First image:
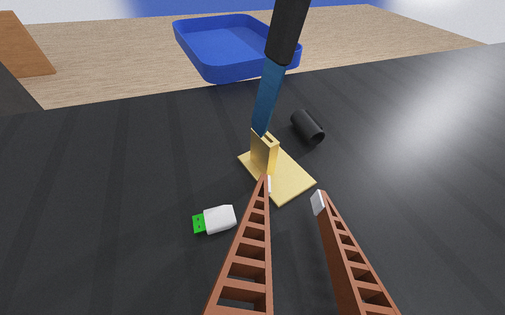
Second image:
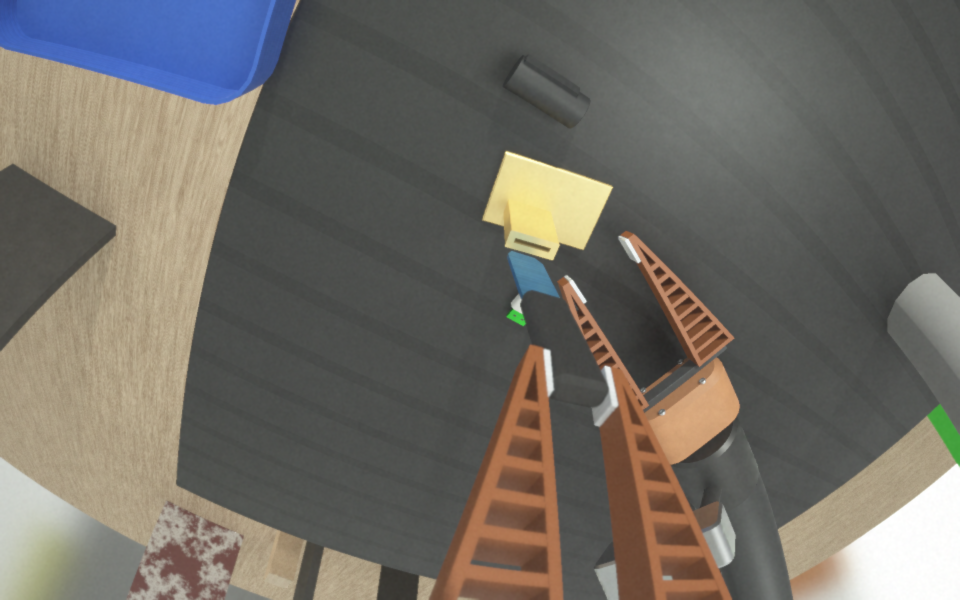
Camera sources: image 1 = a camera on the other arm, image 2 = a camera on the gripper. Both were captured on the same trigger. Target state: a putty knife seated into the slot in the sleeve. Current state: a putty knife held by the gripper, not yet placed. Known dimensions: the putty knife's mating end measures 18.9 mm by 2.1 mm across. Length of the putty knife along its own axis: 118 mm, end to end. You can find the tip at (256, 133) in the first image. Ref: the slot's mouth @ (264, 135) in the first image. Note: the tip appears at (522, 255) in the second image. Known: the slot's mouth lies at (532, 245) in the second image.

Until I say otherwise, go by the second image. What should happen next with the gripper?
Swing the putty knife's tail end 6.5° left and 8.9° away from the camera, pivoting on its tip. Roll it 2.2° counterclockwise, as seen from its tail end. Move the putty knife 6 mm right and 4 mm toward the camera. Then push it straight in.
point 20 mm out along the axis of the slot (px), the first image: (266, 115)
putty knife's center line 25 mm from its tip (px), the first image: (264, 105)
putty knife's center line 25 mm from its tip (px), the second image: (530, 273)
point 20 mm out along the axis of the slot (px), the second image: (535, 265)
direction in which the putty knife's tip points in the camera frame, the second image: [-0.07, -0.44, 0.90]
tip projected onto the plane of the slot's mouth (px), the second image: (522, 252)
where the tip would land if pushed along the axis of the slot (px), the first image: (256, 135)

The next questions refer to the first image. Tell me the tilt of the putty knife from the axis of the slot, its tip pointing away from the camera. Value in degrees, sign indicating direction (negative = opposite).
-5.2

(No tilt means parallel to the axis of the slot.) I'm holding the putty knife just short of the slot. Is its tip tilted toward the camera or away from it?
Toward the camera.

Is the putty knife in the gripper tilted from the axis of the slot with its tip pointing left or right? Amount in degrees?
9.7° left

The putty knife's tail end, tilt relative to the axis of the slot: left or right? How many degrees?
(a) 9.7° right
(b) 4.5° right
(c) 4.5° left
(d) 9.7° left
a

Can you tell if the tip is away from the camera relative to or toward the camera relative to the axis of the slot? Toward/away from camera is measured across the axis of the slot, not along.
toward

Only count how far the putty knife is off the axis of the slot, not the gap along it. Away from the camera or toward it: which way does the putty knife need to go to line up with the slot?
away
